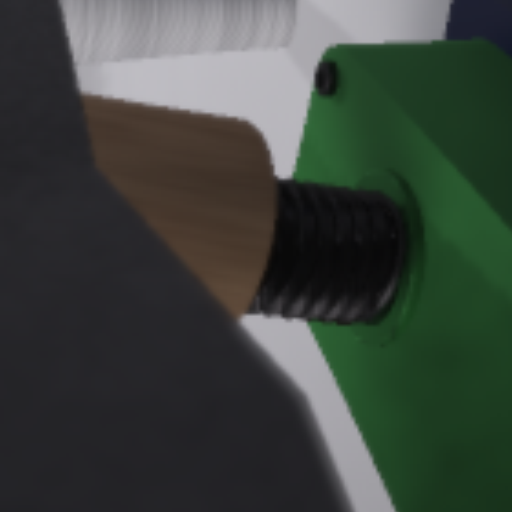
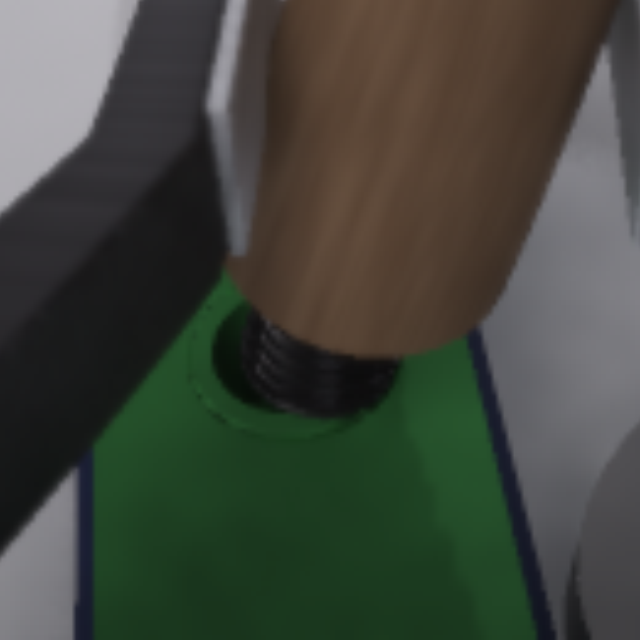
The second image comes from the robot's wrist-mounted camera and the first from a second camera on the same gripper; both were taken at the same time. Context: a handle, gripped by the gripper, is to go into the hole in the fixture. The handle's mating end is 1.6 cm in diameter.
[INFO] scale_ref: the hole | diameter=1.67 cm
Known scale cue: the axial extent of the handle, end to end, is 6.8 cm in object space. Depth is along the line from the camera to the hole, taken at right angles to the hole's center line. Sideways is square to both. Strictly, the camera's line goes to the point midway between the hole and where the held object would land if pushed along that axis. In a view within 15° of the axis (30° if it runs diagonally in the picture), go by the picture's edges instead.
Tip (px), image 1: (368, 259)
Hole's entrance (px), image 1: (371, 258)
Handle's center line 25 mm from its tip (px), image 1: (185, 233)
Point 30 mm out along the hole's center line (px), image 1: (134, 270)
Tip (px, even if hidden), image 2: (316, 357)
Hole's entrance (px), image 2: (293, 348)
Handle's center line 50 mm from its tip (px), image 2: (445, 15)
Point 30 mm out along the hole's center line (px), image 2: (274, 165)
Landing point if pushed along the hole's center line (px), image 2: (317, 369)
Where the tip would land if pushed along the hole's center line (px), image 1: (385, 257)
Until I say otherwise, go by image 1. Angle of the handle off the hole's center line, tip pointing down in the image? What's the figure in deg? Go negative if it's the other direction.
9
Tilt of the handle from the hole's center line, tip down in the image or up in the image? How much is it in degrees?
Down, 9°
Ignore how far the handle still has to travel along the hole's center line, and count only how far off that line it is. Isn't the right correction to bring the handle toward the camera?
No
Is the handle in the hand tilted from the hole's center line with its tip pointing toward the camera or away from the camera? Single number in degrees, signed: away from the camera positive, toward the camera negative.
10
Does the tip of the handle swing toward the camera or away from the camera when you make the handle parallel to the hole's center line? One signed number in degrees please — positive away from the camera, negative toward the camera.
-10
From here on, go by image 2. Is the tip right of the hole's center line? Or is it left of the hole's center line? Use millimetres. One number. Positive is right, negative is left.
2.1
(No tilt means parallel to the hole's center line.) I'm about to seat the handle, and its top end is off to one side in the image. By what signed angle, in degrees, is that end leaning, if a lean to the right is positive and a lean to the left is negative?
14°
